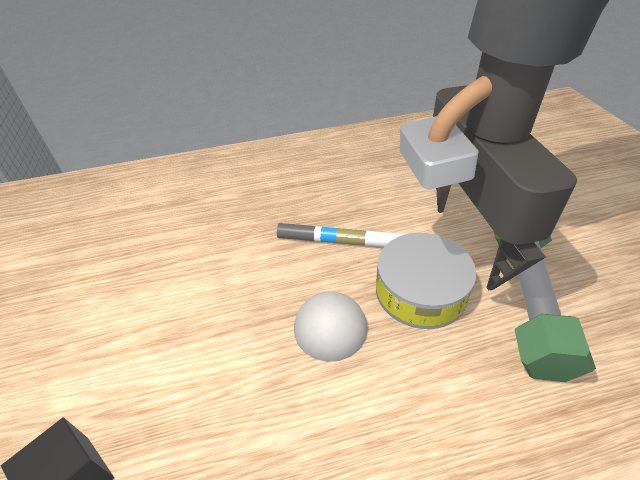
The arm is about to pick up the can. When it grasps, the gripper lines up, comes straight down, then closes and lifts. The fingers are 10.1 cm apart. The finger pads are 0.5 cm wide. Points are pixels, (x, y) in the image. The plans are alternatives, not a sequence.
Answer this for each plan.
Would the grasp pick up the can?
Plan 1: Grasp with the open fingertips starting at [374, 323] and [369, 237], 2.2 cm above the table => No.
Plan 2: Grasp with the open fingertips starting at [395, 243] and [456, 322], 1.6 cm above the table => Yes.
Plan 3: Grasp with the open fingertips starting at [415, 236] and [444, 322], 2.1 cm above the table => Yes.
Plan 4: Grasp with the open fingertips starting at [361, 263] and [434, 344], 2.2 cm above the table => No.
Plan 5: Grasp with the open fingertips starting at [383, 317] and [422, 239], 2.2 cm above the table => Yes.
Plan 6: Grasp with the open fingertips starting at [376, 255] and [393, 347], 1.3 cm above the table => No.
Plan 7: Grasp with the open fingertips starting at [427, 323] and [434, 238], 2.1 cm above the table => Yes.
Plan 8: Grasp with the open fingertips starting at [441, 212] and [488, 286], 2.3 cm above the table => No.
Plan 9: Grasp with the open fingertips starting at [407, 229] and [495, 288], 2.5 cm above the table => No.
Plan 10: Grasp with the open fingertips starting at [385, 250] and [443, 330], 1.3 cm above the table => Yes.
